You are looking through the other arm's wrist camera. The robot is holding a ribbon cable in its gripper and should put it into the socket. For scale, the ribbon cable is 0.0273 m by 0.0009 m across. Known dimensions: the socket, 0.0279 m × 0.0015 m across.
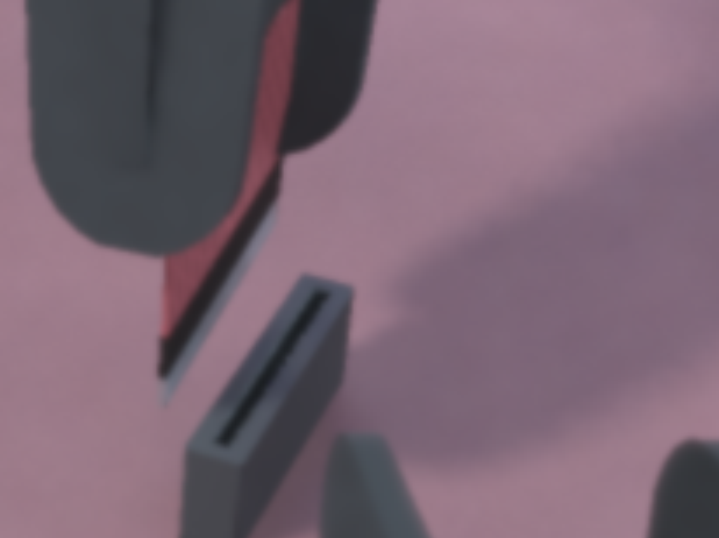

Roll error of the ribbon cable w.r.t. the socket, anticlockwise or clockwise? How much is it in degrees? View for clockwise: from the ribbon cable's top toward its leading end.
1 degree clockwise
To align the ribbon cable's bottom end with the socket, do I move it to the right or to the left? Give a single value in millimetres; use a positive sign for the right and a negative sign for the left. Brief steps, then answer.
Leading end at (219, 309), socket at (274, 362)
Gap along the axis ≈ 4.2 mm
Pushed straight in, it lands at (216, 344)
Its miss has a component of 58.9 px to the left
Scale that way ≈ 10.23 px/mm
Offset = 58.9 / 10.23 = 5.8 mm
So: 5.8
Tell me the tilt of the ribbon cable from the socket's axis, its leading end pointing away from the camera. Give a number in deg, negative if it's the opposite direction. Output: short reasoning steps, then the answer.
Leading end at (219, 309)
10 mm back along its center line: (224, 238)
If it were straight, that would be at (225, 223)
The difference has a component of 12.8 px nearer to the camera
At about 5.75 px/mm, that's 12.8 / 5.75 = 2.2 mm
Its top leans asin(2.2 / 10) = 13° that way, so its leading end points further from the camera
So: 13
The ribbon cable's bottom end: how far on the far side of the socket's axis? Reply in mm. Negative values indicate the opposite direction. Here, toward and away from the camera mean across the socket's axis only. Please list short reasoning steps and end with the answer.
Leading end at (219, 309), socket at (274, 362)
Gap along the axis ≈ 4.2 mm
Pushed straight in, it lands at (216, 344)
Its miss has a component of 13.4 px further from the camera
Scale that way ≈ 6.01 px/mm
Offset = 13.4 / 6.01 = 2.2 mm
So: 2.2
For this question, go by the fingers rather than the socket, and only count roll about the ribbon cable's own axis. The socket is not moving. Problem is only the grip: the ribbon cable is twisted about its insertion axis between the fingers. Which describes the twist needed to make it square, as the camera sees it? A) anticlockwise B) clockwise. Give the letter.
B
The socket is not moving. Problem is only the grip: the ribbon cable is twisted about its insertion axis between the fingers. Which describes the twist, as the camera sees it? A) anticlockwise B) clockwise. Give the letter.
A
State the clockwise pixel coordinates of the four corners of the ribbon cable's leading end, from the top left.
(268, 221), (276, 223), (165, 406), (157, 403)
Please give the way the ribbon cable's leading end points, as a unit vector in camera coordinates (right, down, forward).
[0.01, 0.66, 0.75]
